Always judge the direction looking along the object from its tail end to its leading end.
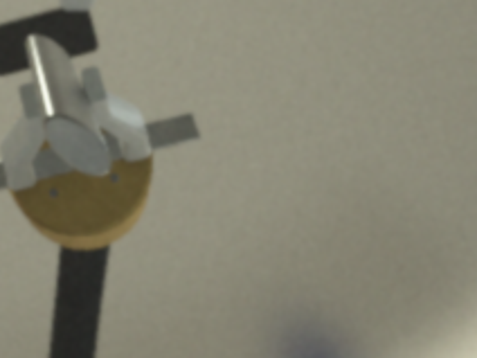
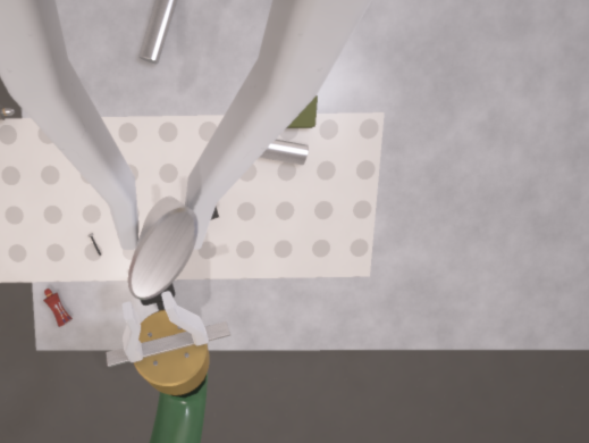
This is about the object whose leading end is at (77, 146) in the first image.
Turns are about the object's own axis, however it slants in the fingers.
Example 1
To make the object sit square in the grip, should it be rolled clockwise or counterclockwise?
counterclockwise
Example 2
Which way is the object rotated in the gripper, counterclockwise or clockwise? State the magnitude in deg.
clockwise, 31 degrees
